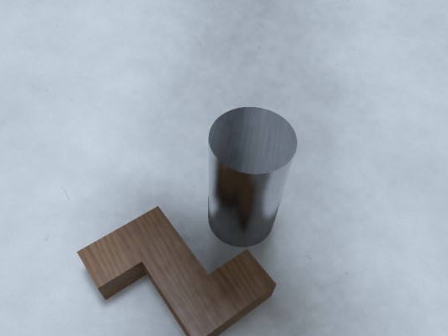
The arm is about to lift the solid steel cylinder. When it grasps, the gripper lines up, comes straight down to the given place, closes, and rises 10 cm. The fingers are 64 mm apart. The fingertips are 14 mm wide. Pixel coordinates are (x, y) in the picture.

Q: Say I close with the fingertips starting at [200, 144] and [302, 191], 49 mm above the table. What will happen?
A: It's held firmly, and lifts cleanly.
